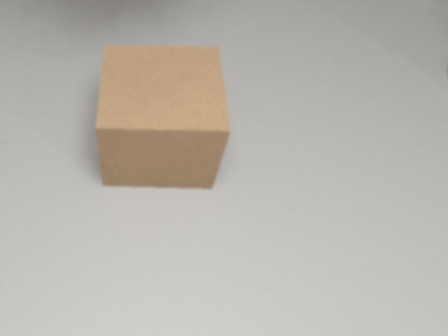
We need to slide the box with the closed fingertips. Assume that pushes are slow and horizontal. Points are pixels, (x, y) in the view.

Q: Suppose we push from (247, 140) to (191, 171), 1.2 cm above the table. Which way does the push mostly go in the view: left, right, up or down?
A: left

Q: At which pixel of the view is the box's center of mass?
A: (159, 118)

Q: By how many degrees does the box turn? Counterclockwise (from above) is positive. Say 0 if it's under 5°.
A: -38
